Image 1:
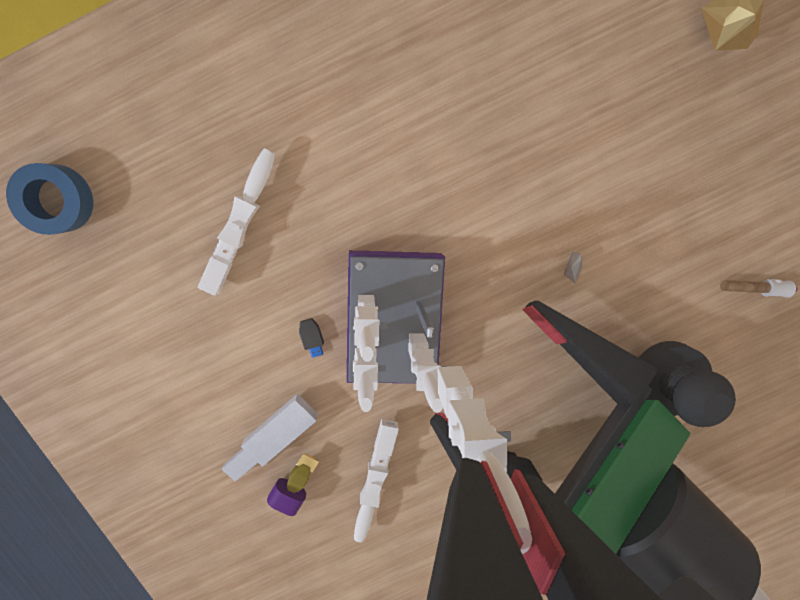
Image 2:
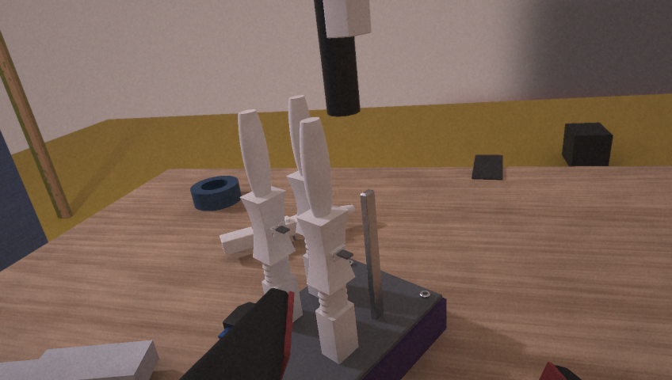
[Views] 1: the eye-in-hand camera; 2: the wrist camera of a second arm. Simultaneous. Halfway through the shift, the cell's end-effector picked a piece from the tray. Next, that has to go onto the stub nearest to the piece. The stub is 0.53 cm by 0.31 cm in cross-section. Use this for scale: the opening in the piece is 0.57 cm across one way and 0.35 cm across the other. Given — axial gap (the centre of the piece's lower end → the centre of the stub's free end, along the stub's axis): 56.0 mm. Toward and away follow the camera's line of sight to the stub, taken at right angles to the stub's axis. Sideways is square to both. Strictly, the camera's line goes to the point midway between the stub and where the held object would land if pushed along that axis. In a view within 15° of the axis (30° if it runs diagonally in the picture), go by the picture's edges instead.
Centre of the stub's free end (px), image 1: [430, 333]
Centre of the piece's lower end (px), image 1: [449, 380]
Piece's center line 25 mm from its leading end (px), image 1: [461, 407]
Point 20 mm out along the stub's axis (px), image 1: [436, 345]
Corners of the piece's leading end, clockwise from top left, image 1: [437, 367], [461, 365], [461, 393], [438, 394]
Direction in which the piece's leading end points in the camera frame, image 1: [-0.06, -0.23, 0.97]
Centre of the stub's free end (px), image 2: [367, 191]
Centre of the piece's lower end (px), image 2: [349, 35]
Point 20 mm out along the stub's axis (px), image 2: [362, 140]
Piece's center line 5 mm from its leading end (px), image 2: [347, 18]
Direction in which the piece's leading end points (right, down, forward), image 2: [0.11, 0.91, 0.40]
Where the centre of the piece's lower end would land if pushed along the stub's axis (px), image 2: [363, 194]
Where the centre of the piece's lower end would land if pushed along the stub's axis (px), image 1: [431, 338]

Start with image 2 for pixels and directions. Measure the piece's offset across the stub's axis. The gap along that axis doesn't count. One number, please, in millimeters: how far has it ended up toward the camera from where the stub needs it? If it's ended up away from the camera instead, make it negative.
+2 mm

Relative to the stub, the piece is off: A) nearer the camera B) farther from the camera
A

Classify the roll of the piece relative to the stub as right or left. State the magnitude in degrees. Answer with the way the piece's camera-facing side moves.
4 degrees right

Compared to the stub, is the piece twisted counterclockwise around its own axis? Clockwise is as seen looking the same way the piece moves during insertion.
Yes

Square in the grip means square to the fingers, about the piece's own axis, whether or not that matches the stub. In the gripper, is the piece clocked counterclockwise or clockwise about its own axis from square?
Counterclockwise

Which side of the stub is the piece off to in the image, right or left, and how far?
Left, 1 mm

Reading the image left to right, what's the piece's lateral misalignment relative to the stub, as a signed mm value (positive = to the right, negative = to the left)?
-1 mm
